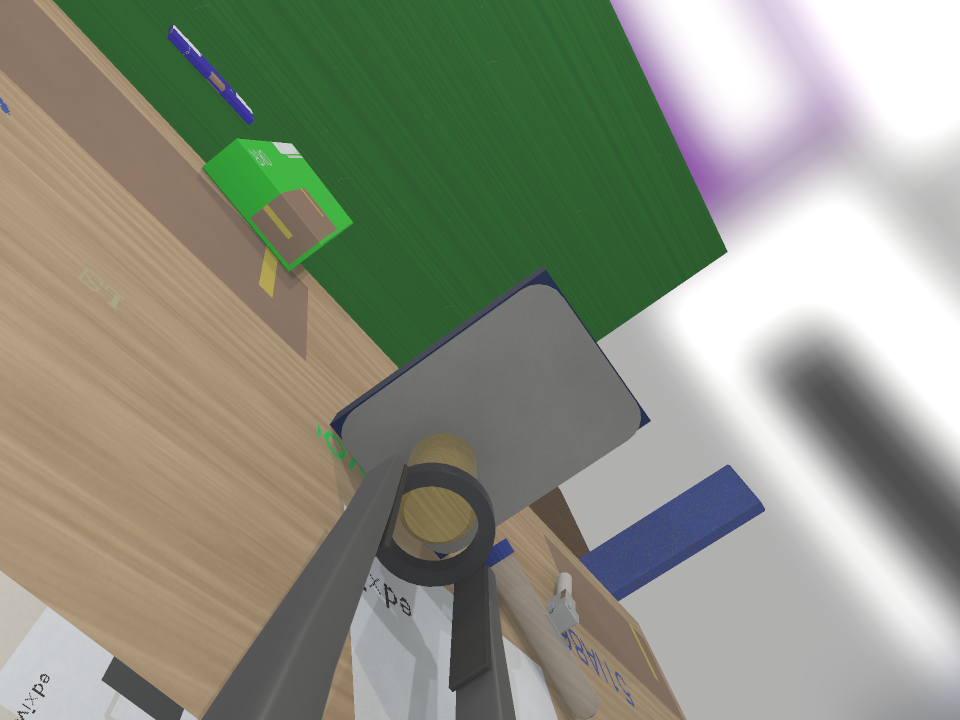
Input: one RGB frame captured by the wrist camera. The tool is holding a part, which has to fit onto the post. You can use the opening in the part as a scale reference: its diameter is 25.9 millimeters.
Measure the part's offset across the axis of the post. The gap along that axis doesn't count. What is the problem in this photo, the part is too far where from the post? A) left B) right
A
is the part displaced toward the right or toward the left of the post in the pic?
toward the left
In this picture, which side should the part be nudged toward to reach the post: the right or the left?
It should be nudged toward the right.
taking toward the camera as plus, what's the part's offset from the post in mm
-2 mm
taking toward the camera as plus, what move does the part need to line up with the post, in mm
+2 mm
